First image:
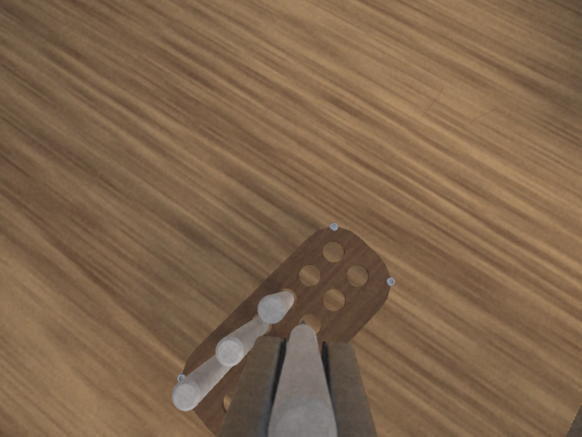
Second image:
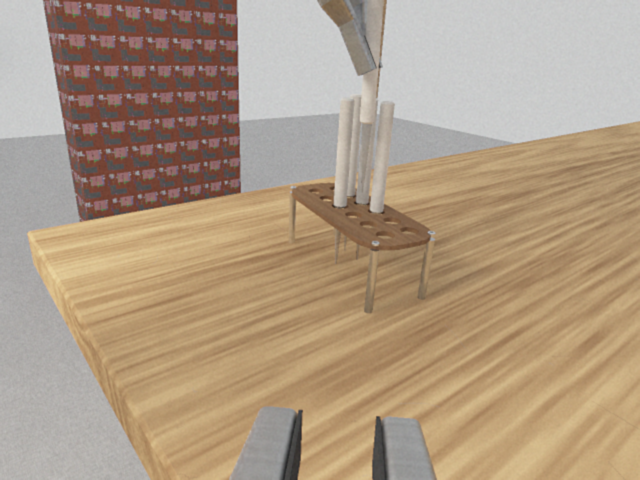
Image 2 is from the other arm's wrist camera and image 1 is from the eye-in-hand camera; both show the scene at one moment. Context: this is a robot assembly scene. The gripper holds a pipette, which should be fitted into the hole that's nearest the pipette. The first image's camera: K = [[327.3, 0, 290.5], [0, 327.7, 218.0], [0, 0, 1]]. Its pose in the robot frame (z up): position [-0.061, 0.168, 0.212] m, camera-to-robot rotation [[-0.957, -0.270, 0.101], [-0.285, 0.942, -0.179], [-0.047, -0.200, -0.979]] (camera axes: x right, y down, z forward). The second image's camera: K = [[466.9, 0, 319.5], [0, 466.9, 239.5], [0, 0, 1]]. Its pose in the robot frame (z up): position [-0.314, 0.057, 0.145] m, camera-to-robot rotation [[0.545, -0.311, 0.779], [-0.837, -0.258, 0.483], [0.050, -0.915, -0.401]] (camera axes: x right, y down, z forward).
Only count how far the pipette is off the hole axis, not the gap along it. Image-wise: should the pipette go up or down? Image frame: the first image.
Down
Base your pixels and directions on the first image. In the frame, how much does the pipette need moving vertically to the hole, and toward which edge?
3.5 mm, toward the bottom edge
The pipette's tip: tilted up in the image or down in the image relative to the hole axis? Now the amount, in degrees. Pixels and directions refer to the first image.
1° up
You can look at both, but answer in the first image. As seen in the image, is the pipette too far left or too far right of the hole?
Too far left
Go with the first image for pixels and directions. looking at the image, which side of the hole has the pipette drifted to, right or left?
left
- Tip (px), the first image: [303, 321]
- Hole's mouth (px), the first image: [310, 325]
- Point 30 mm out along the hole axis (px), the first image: [310, 334]
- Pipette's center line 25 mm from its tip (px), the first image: [303, 329]
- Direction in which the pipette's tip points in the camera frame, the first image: [0.04, 0.18, 0.98]
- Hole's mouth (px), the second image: [353, 214]
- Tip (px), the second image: [362, 192]
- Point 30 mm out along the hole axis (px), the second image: [357, 168]
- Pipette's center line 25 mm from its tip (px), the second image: [364, 152]
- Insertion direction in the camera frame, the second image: [-0.05, 0.91, 0.40]
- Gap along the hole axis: 14.4 mm
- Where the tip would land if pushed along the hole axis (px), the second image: [360, 213]
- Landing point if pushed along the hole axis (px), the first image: [303, 318]
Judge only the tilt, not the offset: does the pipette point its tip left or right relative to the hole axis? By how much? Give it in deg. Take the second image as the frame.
1° right
